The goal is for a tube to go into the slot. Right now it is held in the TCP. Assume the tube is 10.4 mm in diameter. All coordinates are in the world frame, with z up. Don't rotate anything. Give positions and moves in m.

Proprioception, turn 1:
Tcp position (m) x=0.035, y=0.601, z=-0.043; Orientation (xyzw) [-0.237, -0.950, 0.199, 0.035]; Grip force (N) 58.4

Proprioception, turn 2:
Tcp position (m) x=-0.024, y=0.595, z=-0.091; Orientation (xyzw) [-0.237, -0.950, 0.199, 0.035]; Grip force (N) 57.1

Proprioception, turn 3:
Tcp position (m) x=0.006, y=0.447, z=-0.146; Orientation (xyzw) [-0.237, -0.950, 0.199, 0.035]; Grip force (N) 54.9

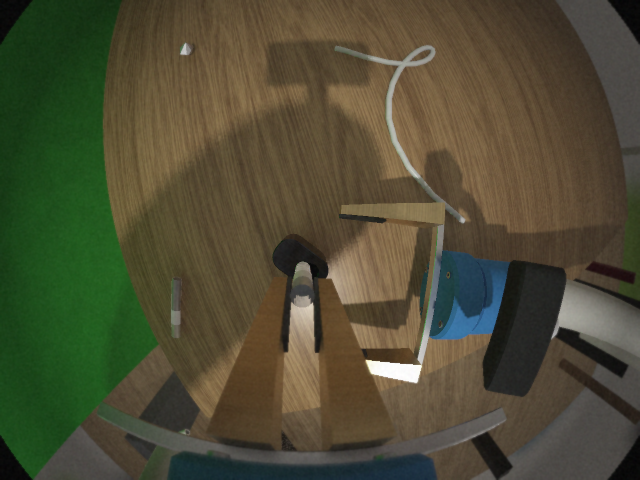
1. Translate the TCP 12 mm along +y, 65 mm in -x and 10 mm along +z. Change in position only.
x=-0.065, y=0.012, z=0.010
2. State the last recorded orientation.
[-0.237, -0.950, 0.199, 0.035]
